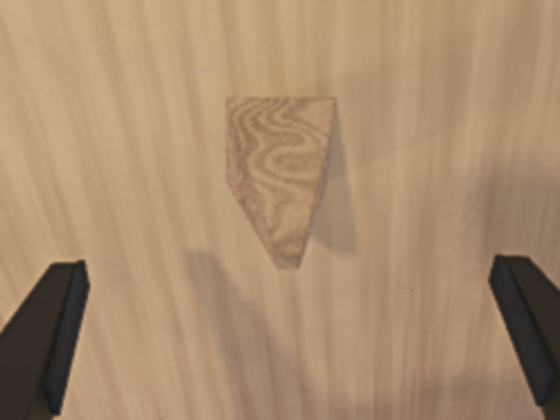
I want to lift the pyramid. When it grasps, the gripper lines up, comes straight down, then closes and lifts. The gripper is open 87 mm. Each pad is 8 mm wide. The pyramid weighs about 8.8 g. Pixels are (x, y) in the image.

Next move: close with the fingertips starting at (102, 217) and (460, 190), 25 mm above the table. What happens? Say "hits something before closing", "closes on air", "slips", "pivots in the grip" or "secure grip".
secure grip
